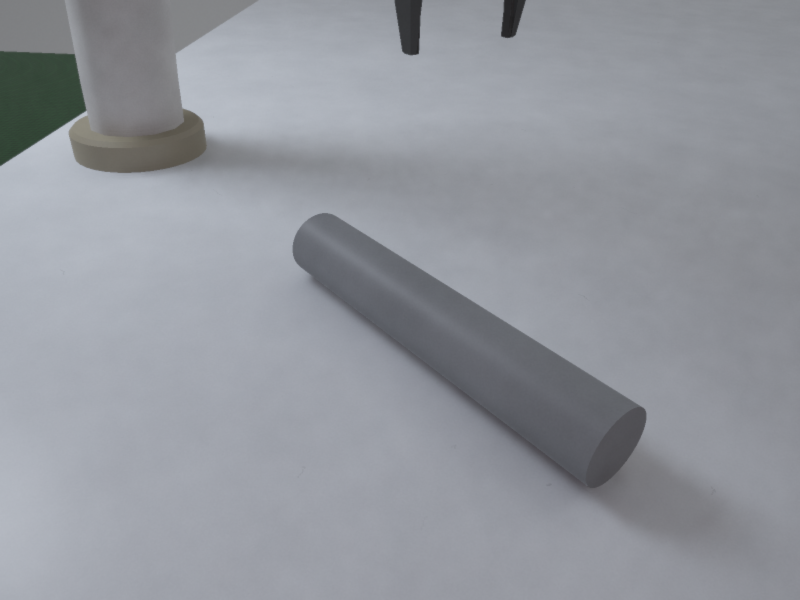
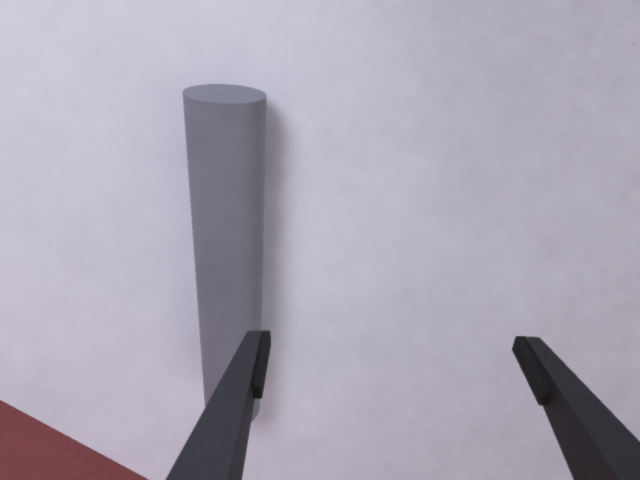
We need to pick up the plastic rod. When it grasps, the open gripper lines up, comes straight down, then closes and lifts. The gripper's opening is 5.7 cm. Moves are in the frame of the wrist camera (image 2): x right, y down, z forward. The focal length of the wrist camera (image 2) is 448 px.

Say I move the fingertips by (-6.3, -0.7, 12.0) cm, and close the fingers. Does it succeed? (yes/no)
yes

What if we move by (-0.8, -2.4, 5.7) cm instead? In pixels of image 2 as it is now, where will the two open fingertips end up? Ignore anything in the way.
(267, 237) and (424, 240)

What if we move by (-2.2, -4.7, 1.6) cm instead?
(197, 152) and (406, 155)

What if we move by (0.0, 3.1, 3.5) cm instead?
(283, 411) and (465, 416)
